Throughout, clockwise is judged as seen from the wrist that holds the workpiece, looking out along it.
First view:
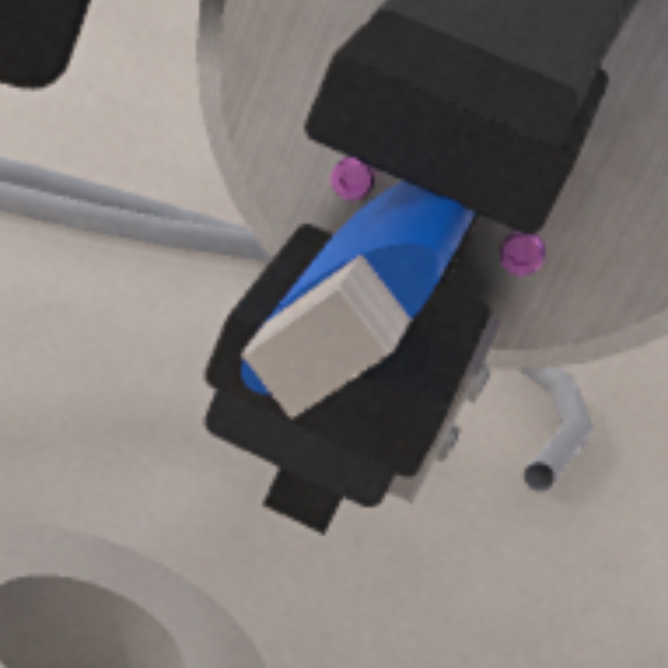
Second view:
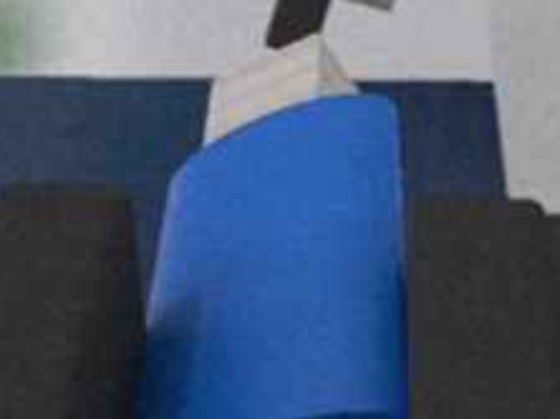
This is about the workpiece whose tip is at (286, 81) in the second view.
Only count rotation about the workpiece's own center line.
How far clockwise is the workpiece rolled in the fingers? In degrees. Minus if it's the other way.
-29
